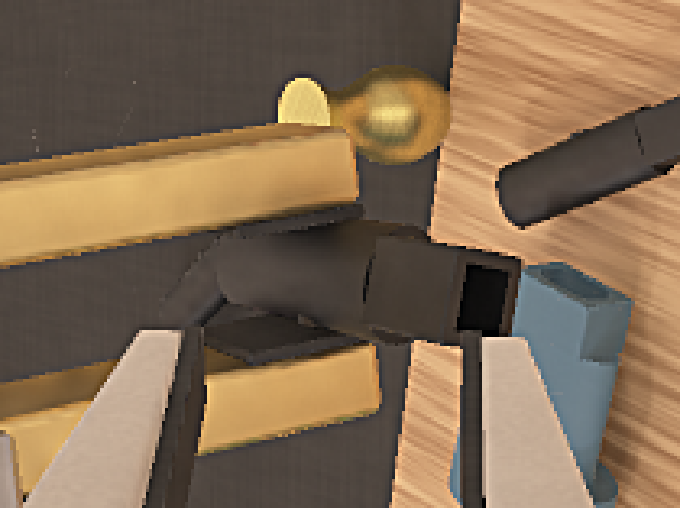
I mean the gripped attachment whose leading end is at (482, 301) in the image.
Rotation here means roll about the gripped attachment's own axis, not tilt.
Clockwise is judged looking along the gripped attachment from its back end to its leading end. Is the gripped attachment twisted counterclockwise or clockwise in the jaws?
counterclockwise
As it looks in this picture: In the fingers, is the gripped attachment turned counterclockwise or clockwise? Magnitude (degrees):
clockwise, 20°
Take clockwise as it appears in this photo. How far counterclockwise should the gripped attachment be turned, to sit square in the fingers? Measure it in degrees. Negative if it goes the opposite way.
+20
